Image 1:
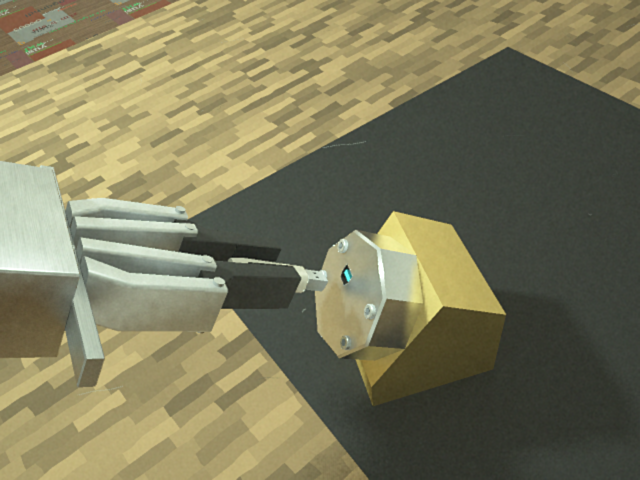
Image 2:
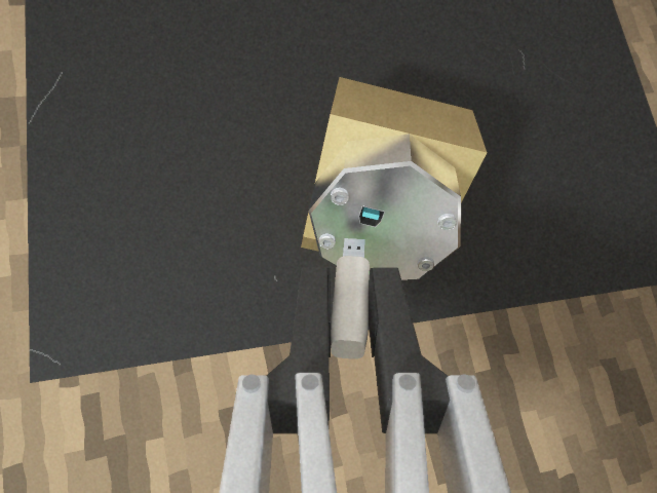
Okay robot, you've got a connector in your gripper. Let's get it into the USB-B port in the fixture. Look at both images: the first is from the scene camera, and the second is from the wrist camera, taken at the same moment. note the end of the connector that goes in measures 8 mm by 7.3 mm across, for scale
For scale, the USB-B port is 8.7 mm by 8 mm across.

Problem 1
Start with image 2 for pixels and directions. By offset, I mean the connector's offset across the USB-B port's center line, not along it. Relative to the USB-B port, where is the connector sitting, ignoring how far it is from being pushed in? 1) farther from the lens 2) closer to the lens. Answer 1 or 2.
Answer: 1

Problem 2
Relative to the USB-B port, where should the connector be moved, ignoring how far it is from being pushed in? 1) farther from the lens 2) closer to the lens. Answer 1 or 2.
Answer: 2

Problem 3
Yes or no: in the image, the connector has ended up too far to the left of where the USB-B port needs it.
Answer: Yes

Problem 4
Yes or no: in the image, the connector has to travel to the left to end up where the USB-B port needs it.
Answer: No

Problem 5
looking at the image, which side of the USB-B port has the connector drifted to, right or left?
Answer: left

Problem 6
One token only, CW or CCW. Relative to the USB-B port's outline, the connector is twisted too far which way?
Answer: CCW

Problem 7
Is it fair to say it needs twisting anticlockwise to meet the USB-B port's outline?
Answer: No

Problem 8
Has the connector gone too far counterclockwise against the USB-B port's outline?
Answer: Yes
